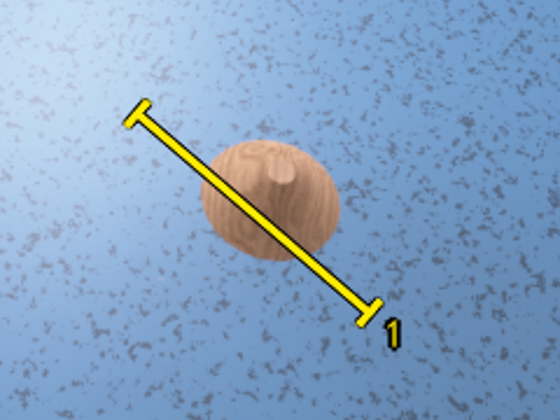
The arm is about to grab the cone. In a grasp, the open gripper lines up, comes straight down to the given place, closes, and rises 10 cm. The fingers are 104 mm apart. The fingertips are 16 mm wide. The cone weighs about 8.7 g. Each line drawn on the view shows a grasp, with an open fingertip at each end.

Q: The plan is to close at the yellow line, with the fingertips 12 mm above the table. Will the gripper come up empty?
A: Yes
